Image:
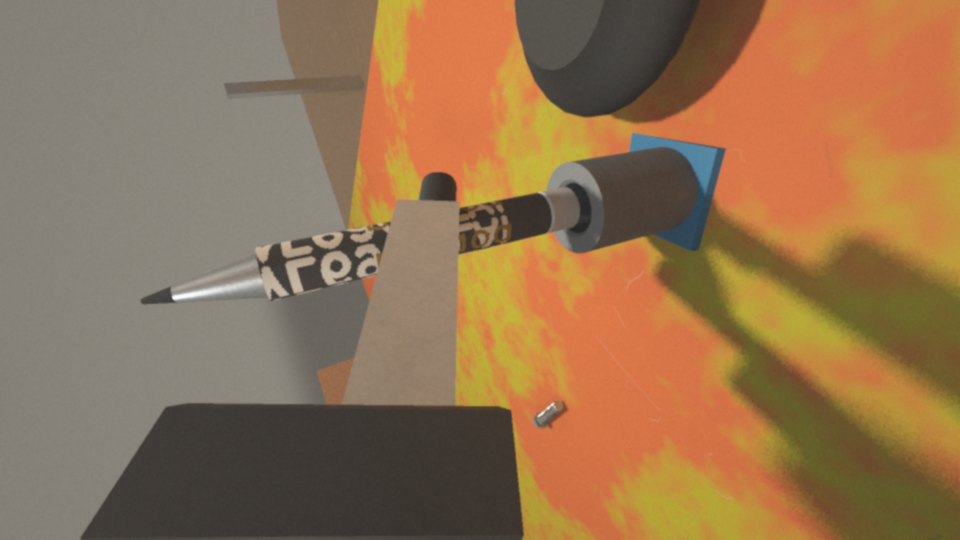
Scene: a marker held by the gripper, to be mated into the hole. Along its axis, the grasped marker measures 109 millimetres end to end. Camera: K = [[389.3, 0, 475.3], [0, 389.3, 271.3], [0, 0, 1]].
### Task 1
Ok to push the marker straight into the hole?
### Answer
Yes. It's lined up and straight, so guide it straight in.
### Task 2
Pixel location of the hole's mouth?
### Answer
(571, 209)
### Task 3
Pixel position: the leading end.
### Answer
(569, 207)
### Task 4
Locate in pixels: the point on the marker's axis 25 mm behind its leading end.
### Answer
(498, 222)
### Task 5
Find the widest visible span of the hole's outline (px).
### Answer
51
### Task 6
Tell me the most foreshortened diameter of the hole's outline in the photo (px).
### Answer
32
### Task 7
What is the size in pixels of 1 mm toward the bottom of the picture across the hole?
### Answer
3.3
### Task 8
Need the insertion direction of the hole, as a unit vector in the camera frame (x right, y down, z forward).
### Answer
[0.90, -0.24, 0.36]
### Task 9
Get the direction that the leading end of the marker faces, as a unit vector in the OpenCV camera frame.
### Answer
[0.90, -0.24, 0.36]
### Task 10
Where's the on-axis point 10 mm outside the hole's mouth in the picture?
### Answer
(544, 214)
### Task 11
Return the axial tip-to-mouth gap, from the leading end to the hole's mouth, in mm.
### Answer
0.2
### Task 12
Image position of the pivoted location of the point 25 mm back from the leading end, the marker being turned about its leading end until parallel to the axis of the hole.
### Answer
(498, 222)
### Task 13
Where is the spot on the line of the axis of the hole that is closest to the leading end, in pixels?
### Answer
(571, 209)
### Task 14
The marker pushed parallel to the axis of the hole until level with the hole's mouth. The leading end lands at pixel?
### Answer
(569, 207)
